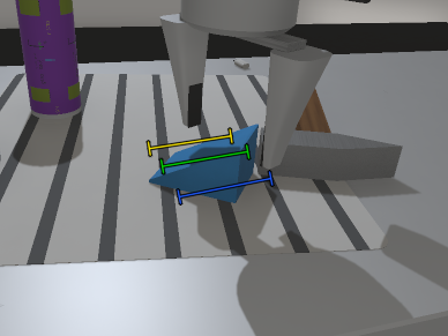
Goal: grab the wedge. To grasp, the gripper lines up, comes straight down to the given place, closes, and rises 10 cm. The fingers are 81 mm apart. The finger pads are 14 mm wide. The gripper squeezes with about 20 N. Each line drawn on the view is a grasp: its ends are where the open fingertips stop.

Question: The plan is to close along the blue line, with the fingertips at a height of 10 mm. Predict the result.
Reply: It slips out as the fingers close.
